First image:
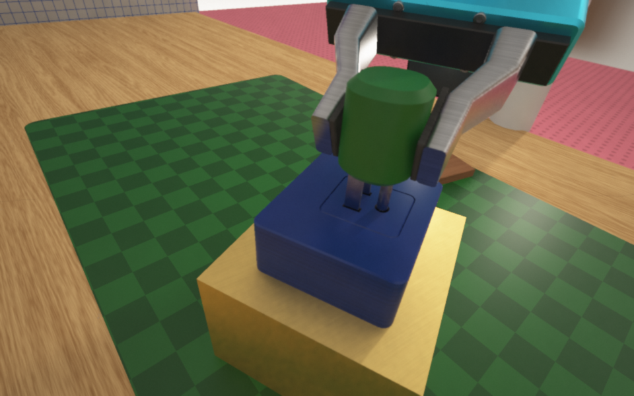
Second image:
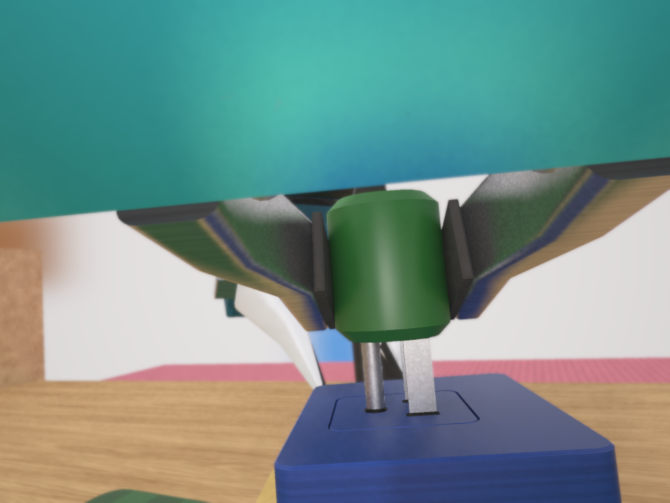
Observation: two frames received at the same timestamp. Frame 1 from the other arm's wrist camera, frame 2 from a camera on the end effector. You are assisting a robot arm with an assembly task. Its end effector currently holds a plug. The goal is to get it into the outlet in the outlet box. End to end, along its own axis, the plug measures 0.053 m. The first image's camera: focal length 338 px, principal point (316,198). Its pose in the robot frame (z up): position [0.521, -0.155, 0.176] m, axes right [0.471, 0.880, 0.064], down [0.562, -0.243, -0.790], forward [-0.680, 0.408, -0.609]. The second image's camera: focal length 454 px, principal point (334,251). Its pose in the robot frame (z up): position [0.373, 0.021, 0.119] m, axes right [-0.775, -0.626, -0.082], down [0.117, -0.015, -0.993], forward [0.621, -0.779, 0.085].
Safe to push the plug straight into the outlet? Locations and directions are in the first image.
Yes. It's lined up and straight, so guide it straight in.
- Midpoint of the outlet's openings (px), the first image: (368,203)
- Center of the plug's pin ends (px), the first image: (368,203)
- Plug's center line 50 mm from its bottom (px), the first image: (391,85)
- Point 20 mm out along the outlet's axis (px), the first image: (377,162)
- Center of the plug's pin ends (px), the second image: (399,407)
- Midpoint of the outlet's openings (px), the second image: (399,408)
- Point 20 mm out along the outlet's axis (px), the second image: (391,327)
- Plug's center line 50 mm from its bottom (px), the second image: (381,210)
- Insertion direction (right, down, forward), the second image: [0.08, 0.99, -0.08]
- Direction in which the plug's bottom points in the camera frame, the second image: [0.08, 0.99, -0.08]
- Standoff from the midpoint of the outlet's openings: 0.0002 m
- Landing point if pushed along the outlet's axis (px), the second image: (399,407)
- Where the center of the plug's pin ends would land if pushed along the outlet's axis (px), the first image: (368,203)
